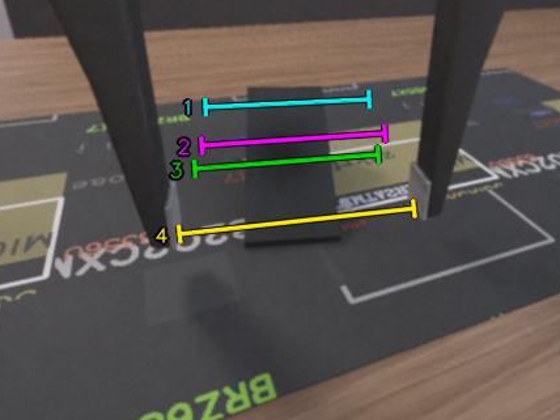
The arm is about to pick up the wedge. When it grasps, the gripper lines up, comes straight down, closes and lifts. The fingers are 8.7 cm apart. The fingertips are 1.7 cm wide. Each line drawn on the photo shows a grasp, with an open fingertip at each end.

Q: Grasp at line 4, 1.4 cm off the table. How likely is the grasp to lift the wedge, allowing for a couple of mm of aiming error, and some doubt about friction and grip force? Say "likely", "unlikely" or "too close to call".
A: unlikely
